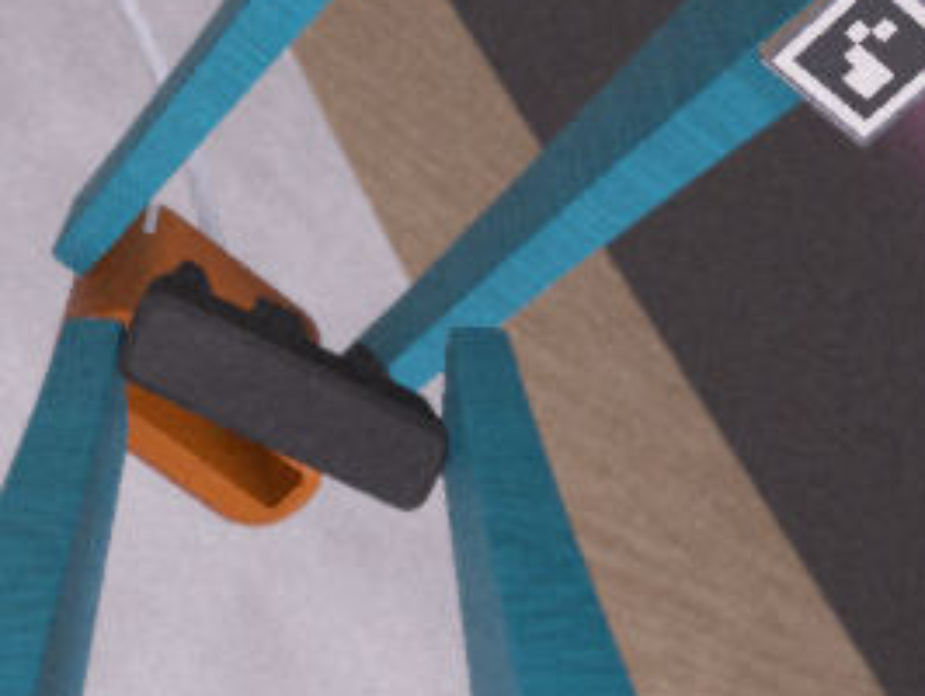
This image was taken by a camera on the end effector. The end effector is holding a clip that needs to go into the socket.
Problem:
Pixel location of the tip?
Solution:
[268, 326]
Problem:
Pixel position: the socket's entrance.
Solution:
[204, 432]
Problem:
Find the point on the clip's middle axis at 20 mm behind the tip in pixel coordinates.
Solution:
[276, 358]
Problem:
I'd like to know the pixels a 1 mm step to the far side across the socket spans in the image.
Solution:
6.5
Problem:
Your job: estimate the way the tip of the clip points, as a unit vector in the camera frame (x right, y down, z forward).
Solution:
[-0.06, -0.09, 0.99]
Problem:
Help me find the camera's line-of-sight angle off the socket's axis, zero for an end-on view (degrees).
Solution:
33
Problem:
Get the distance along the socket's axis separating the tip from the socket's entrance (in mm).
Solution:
6.8
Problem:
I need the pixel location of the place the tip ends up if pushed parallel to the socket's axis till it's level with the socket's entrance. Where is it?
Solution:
[269, 299]
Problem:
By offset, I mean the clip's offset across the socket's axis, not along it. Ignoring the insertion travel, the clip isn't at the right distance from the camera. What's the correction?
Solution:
Move it farther from the camera.
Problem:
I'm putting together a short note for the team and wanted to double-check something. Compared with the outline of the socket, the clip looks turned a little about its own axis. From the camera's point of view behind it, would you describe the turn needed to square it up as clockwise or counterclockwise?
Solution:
Clockwise
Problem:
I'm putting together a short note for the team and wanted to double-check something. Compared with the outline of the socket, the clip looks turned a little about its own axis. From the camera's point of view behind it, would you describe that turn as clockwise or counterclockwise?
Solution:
Counterclockwise
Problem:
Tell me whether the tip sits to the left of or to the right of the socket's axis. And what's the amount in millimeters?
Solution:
7.0 mm right
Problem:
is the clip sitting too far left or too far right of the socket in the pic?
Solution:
too far right
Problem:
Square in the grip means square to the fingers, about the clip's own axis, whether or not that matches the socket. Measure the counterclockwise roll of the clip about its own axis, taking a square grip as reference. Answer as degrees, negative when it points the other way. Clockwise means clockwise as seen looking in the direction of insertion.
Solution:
-25
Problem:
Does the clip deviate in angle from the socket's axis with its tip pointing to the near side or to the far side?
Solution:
Far side
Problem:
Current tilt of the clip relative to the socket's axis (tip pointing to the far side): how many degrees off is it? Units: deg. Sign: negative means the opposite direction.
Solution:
20
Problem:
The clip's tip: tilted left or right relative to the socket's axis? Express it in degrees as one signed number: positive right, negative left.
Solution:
-2
